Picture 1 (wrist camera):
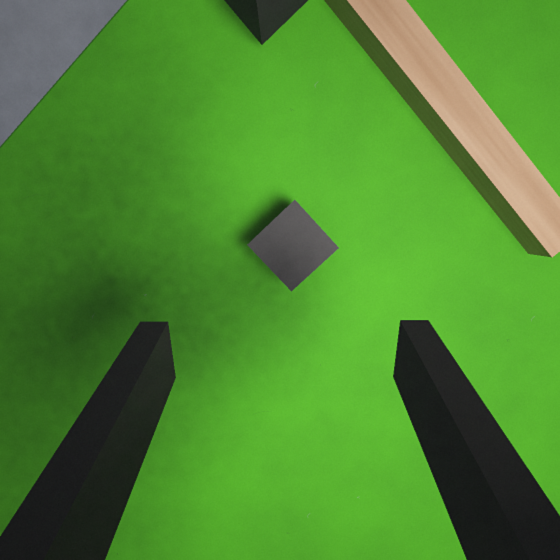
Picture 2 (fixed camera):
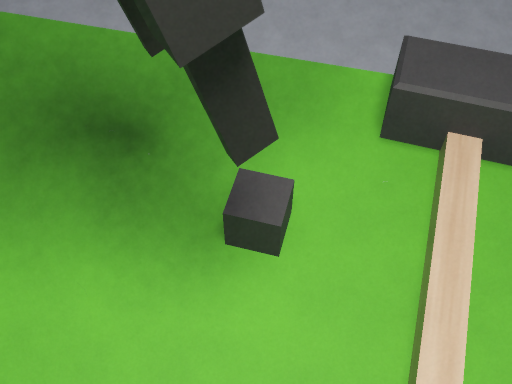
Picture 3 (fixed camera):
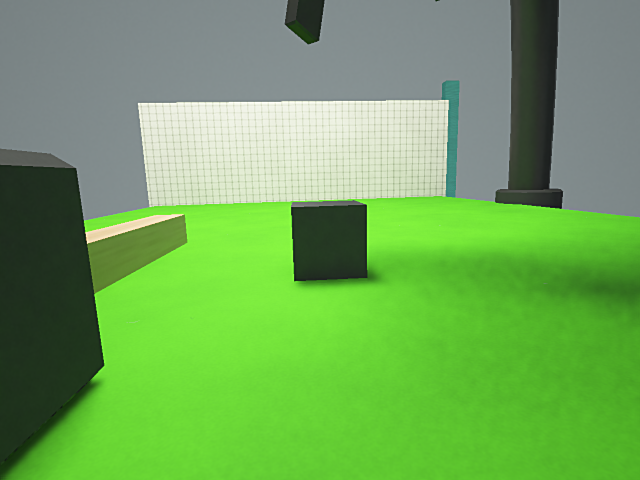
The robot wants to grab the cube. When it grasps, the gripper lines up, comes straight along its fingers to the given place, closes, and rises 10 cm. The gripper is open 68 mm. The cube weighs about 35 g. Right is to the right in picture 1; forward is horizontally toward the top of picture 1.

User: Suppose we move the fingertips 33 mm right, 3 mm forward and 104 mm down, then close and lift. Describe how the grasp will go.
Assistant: A finger hits the cube on the way in.

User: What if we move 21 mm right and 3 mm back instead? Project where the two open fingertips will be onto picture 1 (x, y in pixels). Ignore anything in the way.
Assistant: (240, 357) and (462, 356)

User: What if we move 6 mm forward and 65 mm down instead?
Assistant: (210, 291) and (357, 290)
